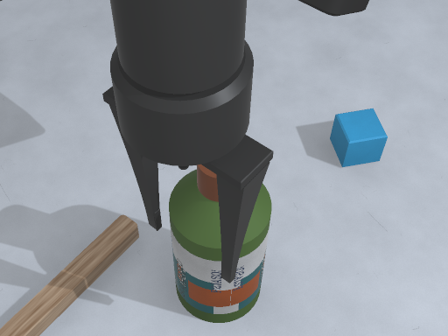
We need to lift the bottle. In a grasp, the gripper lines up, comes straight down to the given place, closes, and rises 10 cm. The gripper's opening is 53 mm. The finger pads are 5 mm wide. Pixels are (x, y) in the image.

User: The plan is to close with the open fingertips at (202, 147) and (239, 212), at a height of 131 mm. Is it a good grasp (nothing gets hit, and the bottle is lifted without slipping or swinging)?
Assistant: Yes.
